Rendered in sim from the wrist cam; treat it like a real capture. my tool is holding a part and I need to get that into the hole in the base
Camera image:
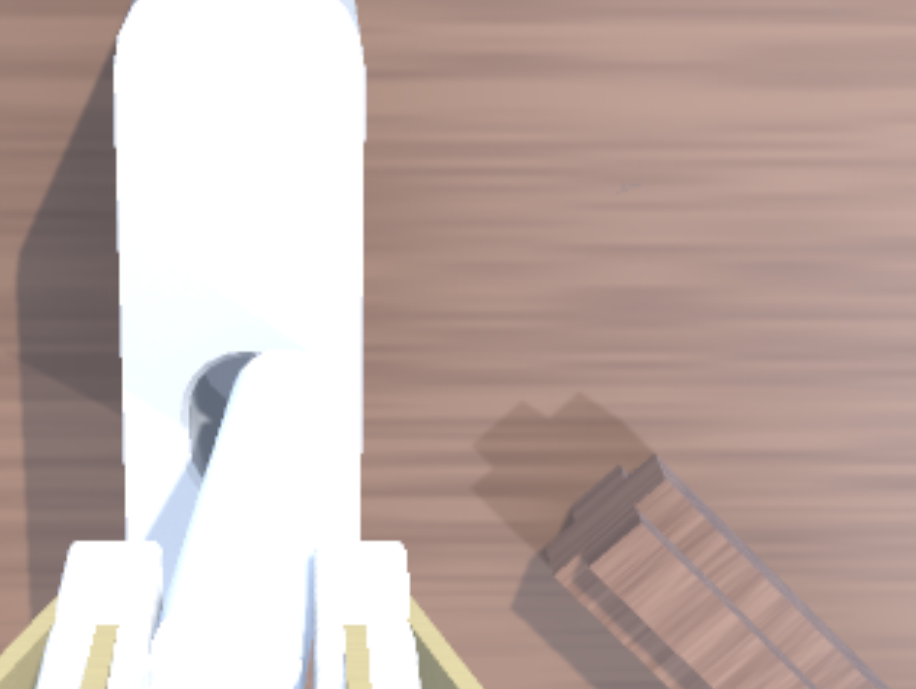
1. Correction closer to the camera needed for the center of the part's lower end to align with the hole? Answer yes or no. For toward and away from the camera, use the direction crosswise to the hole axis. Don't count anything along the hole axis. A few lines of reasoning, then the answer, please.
Tip at [285, 417], hole at [246, 430]
Gap along the axis ≈ 0.8 mm
Pushed straight in, it lands at [285, 414]
Its miss has a component of 17.4 px closer to the camera
Scale that way ≈ 8.43 px/mm
Offset = 17.4 / 8.43 = 2.1 mm
=> no

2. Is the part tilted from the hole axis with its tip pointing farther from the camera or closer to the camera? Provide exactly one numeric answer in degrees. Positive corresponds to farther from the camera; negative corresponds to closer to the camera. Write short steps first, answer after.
If it were straight, the part would be seen about 21° from end-on
It's seen about 18° from end-on
Its tail end leans 21 - 18 = 3° closer to the camera, so its tip points farther from the camera
=> 3

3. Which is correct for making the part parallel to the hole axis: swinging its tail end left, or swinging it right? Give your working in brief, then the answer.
Tip at [285, 417]
50 mm back along its center line: [248, 586]
If it were straight, that would be at [282, 623]
The difference has a component of 35.4 px left
At about 11.42 px/mm, that's 35.4 / 11.42 = 3.1 mm
Its tail end leans asin(3.1 / 50) = 4° that way, so its tip points right
=> right

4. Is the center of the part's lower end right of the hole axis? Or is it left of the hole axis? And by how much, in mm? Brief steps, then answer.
Tip at [285, 417], hole at [246, 430]
Gap along the axis ≈ 0.8 mm
Pushed straight in, it lands at [285, 414]
Its miss has a component of 39.0 px right
Scale that way ≈ 9.03 px/mm
Offset = 39.0 / 9.03 = 4.3 mm
=> right, 4.3 mm
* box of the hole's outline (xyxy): [189, 360, 303, 499]
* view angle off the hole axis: 22°
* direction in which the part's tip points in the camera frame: [0.06, -0.24, 0.97]
